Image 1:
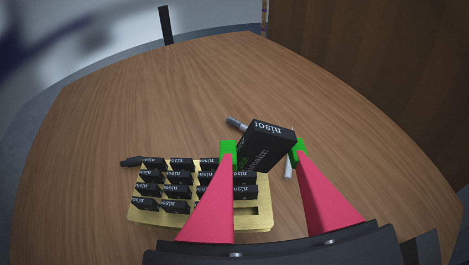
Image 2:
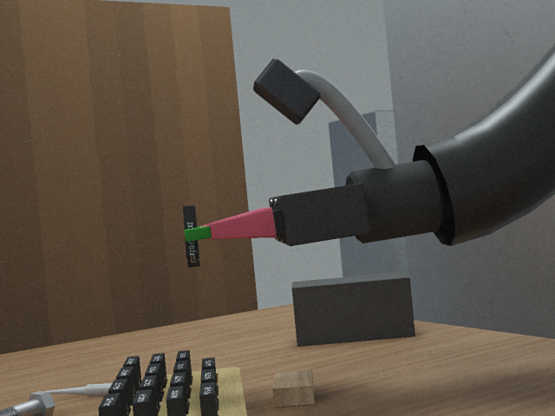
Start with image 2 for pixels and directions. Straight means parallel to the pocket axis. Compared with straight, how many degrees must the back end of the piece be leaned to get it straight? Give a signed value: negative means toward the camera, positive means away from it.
-22°
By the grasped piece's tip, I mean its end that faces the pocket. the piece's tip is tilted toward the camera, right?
yes
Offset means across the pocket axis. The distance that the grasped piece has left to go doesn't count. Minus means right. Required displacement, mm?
-5 mm
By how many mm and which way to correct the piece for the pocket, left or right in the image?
5 mm right
